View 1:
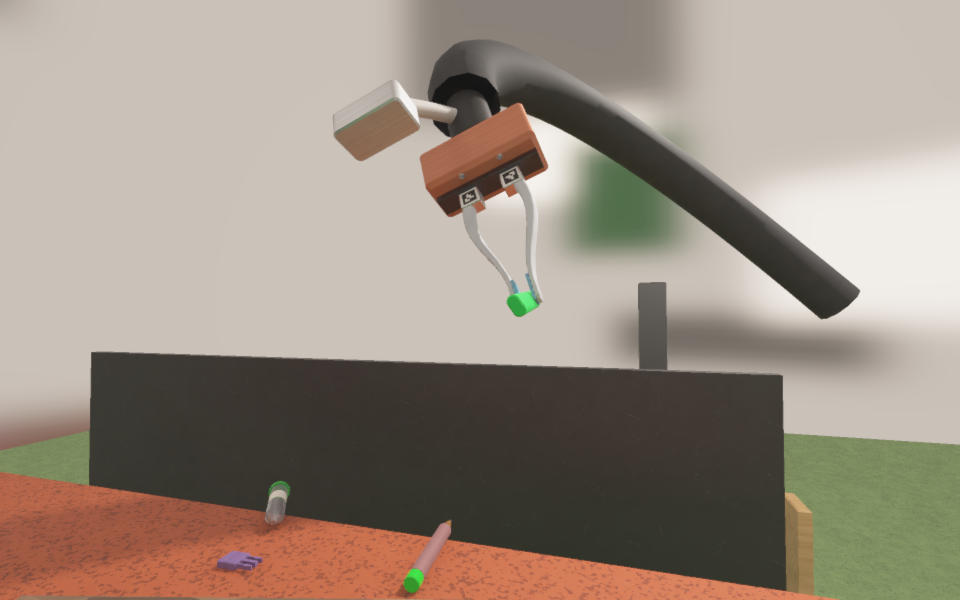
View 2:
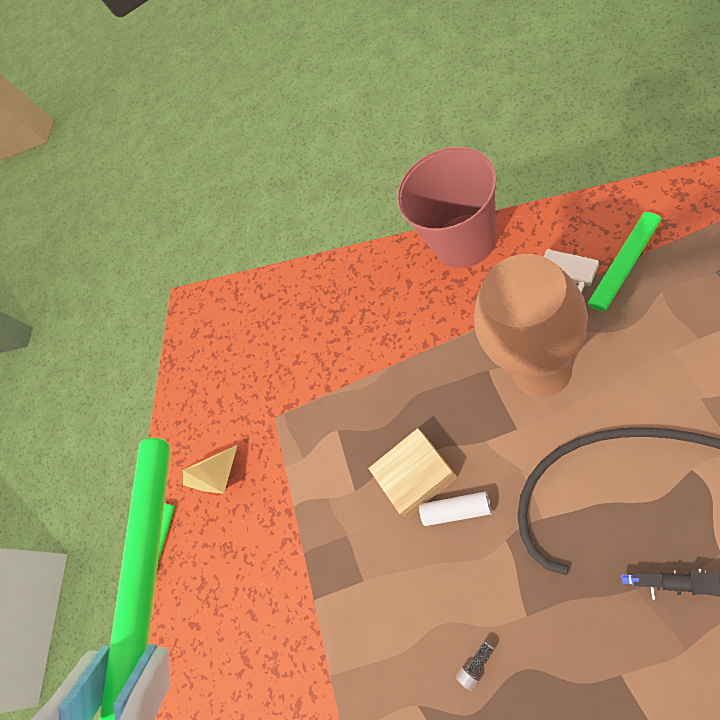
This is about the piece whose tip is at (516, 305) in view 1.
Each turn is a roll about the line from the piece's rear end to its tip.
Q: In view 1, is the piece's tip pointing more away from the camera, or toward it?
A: toward
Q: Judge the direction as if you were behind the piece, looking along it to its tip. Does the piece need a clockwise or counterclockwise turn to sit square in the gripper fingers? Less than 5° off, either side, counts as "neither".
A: counterclockwise
